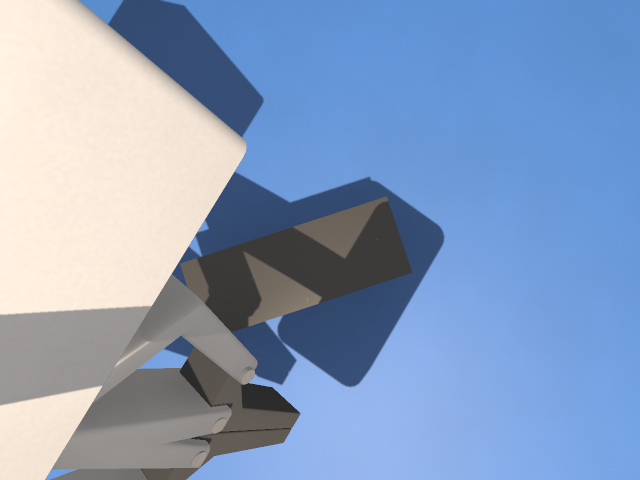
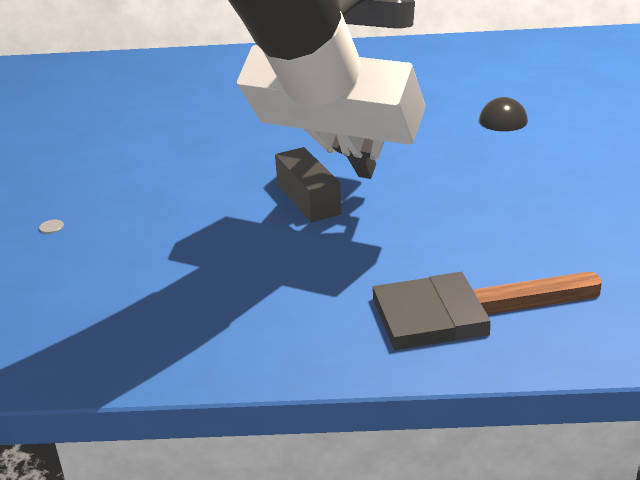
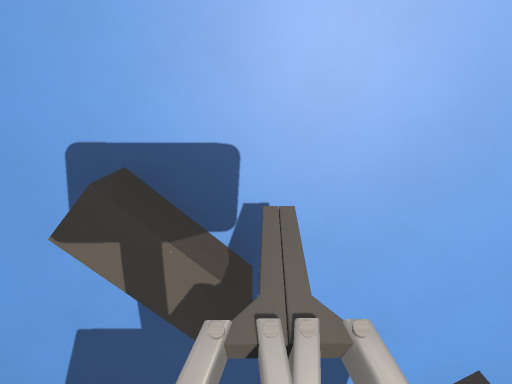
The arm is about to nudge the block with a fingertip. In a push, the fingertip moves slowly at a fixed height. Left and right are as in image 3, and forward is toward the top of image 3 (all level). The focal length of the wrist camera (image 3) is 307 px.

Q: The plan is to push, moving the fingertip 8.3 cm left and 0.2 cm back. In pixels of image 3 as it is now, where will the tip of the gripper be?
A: (71, 224)

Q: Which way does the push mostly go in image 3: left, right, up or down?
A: left

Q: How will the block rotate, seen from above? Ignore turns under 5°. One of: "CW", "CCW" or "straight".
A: CCW

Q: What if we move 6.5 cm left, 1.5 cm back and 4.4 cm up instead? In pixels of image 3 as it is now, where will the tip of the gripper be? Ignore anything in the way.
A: (56, 325)

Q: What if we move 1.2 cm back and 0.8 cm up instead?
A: (278, 255)
